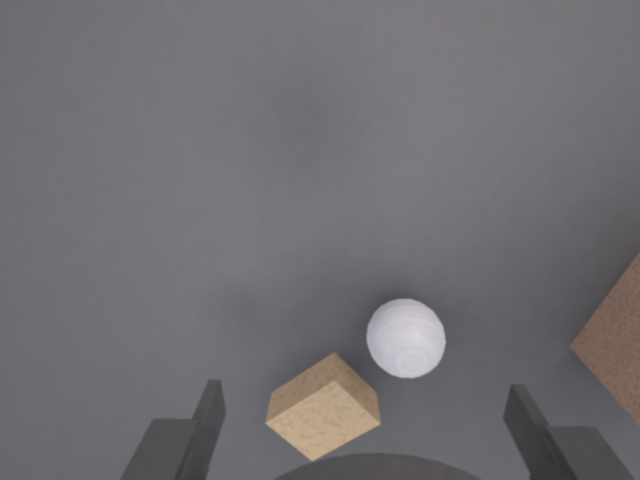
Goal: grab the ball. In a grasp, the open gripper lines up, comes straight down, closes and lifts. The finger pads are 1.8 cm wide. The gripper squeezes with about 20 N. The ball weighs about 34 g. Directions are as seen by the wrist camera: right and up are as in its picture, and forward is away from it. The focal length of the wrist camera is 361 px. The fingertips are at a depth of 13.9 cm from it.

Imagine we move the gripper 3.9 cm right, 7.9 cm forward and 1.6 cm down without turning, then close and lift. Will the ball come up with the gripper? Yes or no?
No

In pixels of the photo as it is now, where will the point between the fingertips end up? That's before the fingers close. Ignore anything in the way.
[411, 367]

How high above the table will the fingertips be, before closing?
3.9 cm

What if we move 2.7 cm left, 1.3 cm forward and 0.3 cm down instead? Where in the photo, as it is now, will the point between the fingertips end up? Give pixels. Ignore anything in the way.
[295, 391]

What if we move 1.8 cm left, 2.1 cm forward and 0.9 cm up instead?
[316, 358]
